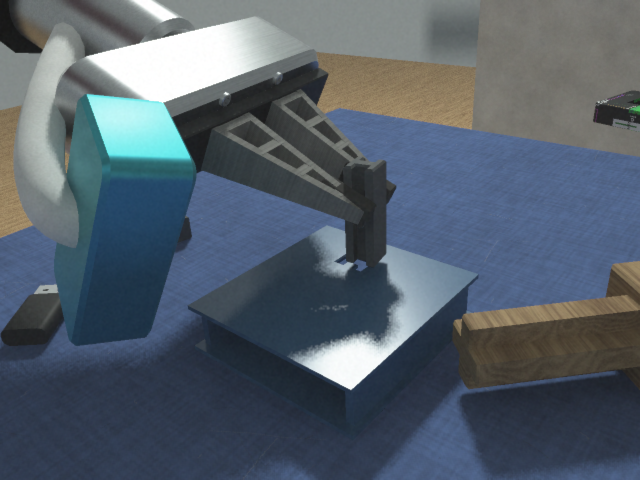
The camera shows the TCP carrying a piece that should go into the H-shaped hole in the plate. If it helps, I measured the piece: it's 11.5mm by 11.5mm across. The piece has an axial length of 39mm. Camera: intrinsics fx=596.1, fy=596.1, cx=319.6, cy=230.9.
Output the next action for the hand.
Turn the piece 11° clockwise, as seen from its rear end. Shift the piece 3.6 mm to the left and 3.1 mm away from the viewer. Then push it straight in.
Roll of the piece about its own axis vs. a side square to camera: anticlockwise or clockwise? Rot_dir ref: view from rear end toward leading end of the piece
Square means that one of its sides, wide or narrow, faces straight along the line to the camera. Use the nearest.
Clockwise
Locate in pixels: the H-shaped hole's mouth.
(357, 259)
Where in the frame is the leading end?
(366, 259)
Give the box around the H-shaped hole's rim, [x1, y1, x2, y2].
[336, 250, 377, 269]
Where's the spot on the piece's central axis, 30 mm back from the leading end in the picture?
(365, 186)
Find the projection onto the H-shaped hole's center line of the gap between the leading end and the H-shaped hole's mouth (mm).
2.0 mm
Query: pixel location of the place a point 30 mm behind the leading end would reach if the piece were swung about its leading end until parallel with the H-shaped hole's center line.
(365, 186)
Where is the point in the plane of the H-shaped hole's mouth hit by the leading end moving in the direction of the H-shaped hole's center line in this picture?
(366, 263)
